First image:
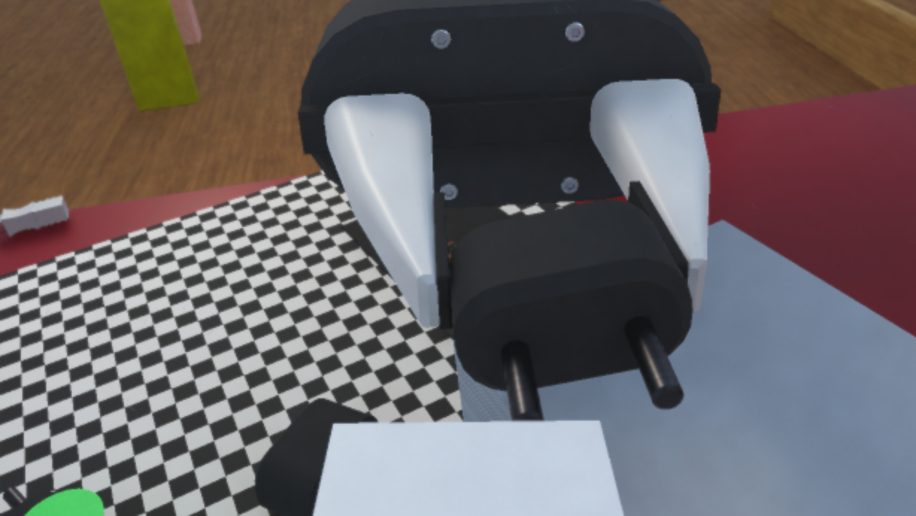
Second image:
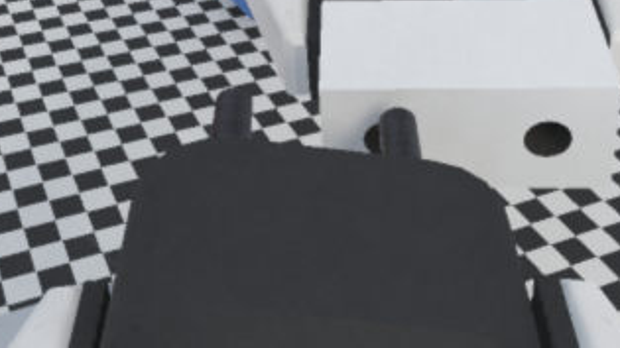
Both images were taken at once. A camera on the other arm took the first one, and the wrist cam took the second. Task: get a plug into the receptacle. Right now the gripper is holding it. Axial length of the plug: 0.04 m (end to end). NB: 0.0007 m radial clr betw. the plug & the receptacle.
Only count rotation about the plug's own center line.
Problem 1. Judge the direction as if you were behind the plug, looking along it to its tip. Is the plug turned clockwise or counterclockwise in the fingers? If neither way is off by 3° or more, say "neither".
clockwise
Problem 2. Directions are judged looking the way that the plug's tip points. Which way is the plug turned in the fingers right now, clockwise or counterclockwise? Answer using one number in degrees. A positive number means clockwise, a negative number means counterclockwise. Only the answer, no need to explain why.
10
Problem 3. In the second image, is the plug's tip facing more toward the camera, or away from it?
away
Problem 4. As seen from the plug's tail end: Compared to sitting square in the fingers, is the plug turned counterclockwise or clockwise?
clockwise
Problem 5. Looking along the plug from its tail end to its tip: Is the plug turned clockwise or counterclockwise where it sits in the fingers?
clockwise
